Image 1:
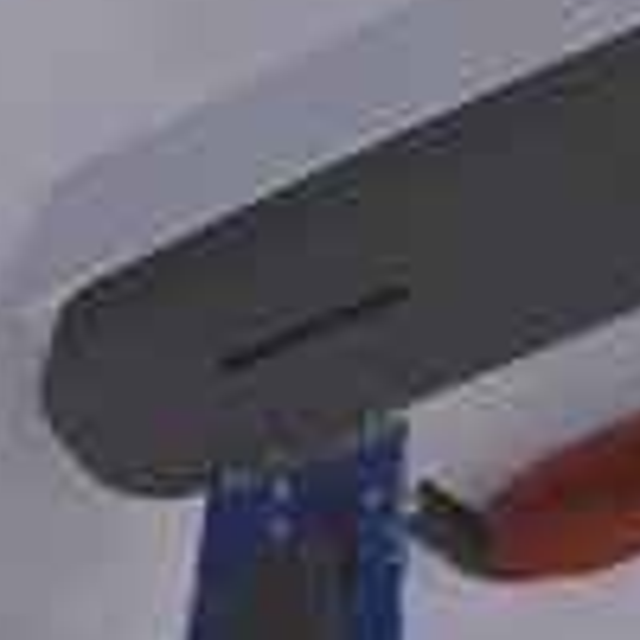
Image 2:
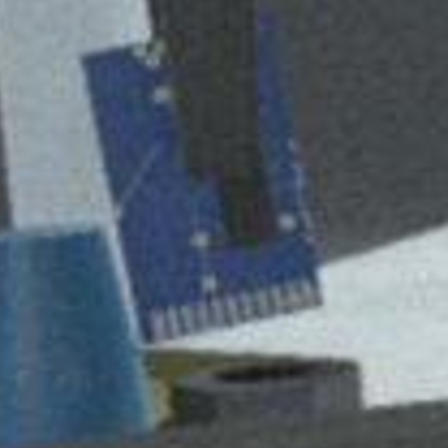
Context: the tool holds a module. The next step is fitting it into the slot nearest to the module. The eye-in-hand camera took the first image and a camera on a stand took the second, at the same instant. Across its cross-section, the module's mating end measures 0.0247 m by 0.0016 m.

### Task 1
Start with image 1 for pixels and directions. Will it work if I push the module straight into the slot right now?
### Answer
Not yet. Swing the module's back end 4° right and 7° closer to the camera, pivoting on its leading end. Shift the module 5.5 mm closer to the camera. Then guide it straight in.
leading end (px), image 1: [306, 448]
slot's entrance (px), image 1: [308, 332]
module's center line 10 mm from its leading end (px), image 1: [300, 513]
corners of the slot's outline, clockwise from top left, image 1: [213, 367], [398, 284], [406, 297], [221, 378]
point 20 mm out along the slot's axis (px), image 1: [309, 436]
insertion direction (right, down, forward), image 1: [0.02, -0.66, 0.75]
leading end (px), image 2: [232, 325]
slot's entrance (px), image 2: [258, 432]
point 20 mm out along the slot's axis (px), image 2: [245, 282]
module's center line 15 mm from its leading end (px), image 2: [210, 211]
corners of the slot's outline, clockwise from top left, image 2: [166, 440], [347, 421], [350, 423], [167, 443]
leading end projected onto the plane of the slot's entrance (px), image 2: [243, 440]
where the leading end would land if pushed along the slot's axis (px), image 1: [306, 370]

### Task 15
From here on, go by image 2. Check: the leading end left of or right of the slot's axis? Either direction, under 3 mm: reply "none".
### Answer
none

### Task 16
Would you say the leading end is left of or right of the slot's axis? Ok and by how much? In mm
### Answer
left, 2.1 mm
